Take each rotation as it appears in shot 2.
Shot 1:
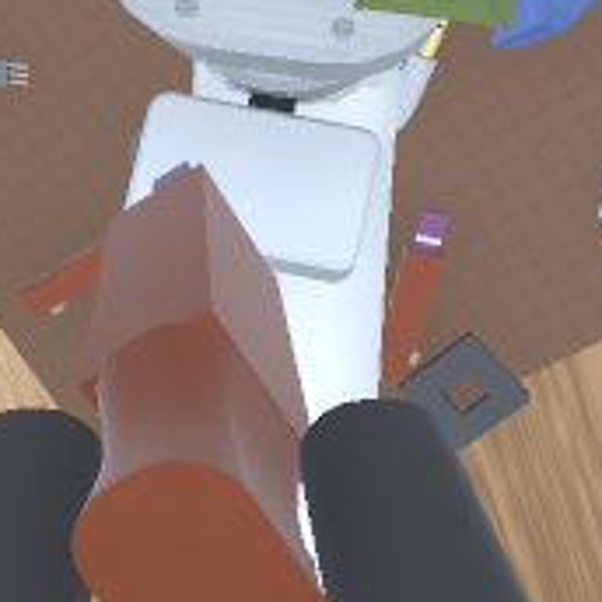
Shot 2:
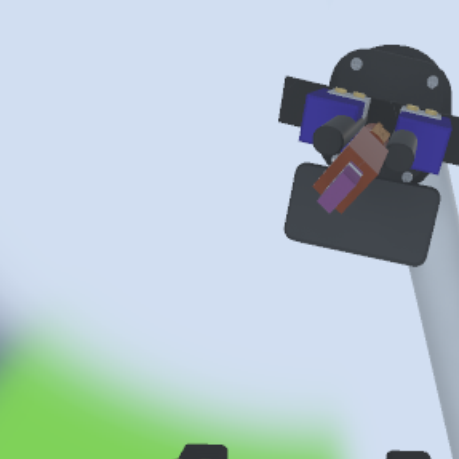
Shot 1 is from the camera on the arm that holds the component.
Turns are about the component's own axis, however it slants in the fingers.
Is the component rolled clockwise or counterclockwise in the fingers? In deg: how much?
Clockwise, 30°

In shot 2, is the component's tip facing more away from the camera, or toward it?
Toward
